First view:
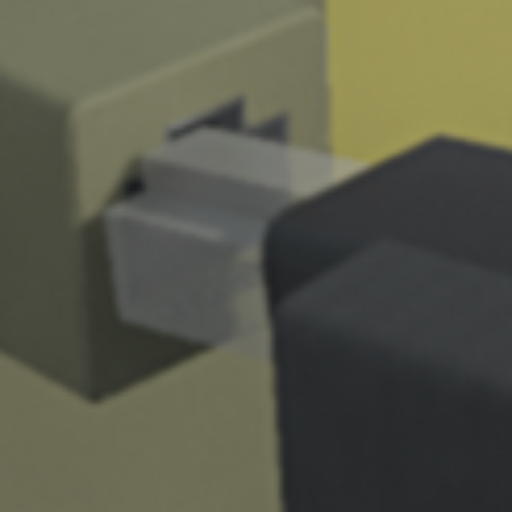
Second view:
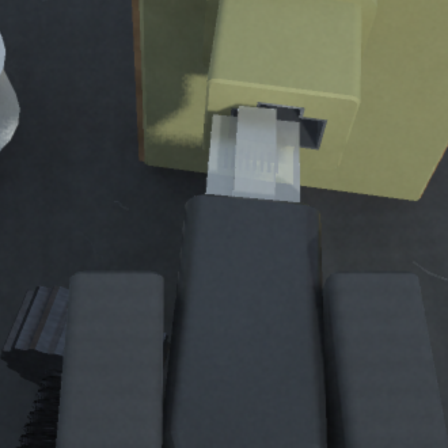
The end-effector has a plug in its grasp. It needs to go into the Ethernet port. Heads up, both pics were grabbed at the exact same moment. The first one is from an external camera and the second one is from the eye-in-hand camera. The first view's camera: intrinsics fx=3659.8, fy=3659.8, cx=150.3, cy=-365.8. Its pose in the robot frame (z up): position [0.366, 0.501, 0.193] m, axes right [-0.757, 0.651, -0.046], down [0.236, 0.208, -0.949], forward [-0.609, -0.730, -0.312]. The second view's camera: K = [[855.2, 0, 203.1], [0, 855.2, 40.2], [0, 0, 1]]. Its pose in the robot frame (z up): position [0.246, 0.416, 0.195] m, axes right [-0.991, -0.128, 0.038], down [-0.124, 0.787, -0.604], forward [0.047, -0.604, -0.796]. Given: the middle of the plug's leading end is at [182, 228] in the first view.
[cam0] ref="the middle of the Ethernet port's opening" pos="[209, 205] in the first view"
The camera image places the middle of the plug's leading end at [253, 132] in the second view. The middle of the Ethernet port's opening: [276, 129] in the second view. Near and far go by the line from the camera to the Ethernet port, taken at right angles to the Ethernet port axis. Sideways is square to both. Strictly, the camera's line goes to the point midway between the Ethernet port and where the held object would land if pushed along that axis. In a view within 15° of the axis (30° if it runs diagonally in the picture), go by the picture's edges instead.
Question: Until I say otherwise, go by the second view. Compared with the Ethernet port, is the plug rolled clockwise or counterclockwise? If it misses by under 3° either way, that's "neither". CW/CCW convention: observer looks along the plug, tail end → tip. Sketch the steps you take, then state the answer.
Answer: Across its tip, its midline runs from [211, 128] to [296, 136]
Matched to the Ethernet port, that would run from [211, 128] to [296, 136]
So it's rolled about 0°
Answer: neither
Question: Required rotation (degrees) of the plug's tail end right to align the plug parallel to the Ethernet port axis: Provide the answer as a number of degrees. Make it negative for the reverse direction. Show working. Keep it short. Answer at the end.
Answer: Tip at [253, 132]
30 mm back along its center line: [245, 340]
If it were straight, that would be at [230, 353]
The difference has a component of 14.0 px right
At about 8.82 px/mm, that's 14.0 / 8.82 = 1.6 mm
Its tail end leans asin(1.6 / 30) = 3° that way, so its tip points left
Answer: -3
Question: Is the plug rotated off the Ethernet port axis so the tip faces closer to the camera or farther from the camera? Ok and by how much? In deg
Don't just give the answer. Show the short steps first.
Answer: If it were straight, the plug would be seen about 58° from end-on
It's seen about 50° from end-on
Its tail end leans 58 - 50 = 8° closer to the camera, so its tip points farther from the camera
Answer: farther, 8°
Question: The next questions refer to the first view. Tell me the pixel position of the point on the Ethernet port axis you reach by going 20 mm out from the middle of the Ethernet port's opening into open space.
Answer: [451, 323]
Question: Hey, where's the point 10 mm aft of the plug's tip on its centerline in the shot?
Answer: [303, 260]
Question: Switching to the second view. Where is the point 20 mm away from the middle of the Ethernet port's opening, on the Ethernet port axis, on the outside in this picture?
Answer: [263, 266]
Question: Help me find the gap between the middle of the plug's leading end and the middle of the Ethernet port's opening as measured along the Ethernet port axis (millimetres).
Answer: 1.0 mm
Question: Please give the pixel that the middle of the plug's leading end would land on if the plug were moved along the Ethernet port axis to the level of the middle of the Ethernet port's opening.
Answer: [254, 126]
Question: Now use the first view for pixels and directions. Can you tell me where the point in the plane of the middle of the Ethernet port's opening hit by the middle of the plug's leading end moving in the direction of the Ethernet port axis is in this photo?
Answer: [170, 223]
